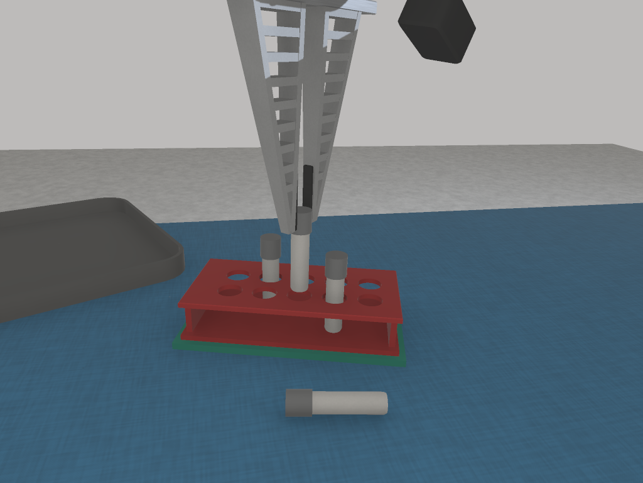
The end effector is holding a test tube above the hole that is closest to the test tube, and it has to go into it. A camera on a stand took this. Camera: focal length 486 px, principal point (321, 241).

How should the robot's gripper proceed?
It's lined up and straight, so guide it straight in.
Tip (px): (299, 288)
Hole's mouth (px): (299, 295)
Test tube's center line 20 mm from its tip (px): (300, 252)
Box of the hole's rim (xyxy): [286, 289, 312, 301]
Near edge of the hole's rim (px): (299, 301)
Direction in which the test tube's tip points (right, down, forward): [-0.03, 0.93, 0.38]
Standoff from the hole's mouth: 4 mm
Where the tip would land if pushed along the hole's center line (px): (299, 294)
